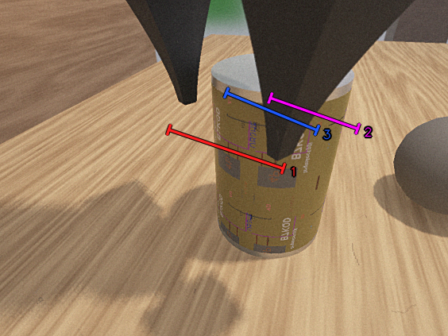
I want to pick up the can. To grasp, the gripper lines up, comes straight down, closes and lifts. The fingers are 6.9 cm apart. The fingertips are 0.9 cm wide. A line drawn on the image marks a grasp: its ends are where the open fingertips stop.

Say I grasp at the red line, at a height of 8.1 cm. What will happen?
A finger catches its edge, and pushes it aside.
